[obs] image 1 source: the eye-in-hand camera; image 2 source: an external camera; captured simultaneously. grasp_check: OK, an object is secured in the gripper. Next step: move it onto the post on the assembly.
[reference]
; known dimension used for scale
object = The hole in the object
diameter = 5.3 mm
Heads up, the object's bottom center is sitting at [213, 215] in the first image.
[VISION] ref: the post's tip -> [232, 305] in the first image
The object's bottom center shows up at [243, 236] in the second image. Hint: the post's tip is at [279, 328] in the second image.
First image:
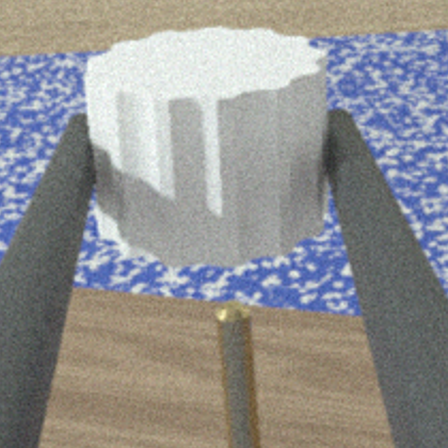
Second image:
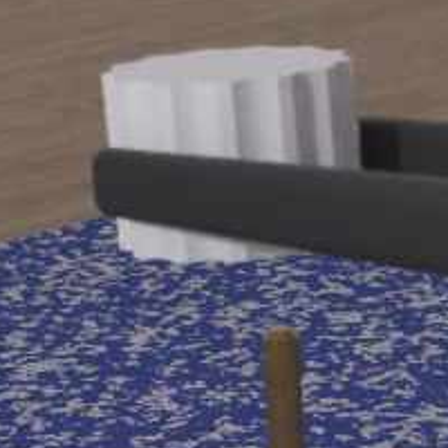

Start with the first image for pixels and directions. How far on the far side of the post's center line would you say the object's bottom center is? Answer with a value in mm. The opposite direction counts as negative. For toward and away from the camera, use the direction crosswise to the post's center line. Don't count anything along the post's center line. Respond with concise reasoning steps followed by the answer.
The first image: bottom at [213, 215], post at [232, 305]
The second image: bottom at [243, 236], post at [279, 328]
Let g be the gap along the axis, d the offset away from the first image's camera, and s the offset to the right in the first image
s ≈ -1.6 mm
In the first image it looks 12.8 mm out along the axis: 0.84 g + 0.55 d = 12.8
In the second image it looks -4.1 mm across the axis (right is positive): -0.73 d + 0.68 s = -4.1
Solving: g = 12.5 mm, d = 4.1 mm
Answer: 4.1

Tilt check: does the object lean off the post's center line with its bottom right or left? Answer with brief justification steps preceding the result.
Bottom at [213, 215]
20 mm back along its center line: [205, 82]
If it were straight, that would be at [201, 86]
The difference has a component of 4.7 px right
At about 7.38 px/mm, that's 4.7 / 7.38 = 0.6 mm
Its back end leans asin(0.6 / 20) = 2° that way, so its bottom points left
Answer: left

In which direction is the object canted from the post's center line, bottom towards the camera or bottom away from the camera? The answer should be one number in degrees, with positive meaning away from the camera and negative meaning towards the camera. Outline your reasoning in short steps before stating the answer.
If it were straight, the object would be seen about 61° from end-on
It's seen about 65° from end-on
Its back end leans 65 - 61 = 4° away from the camera, so its bottom points towards the camera
Answer: -4
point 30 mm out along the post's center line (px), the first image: [215, 115]
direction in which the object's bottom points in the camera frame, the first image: [0.06, 0.94, 0.35]
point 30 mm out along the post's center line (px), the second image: [267, 110]
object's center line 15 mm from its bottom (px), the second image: [233, 125]
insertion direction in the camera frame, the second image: [0.01, 0.94, 0.34]
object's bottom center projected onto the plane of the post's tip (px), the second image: [249, 326]
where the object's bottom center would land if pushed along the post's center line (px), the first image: [220, 290]
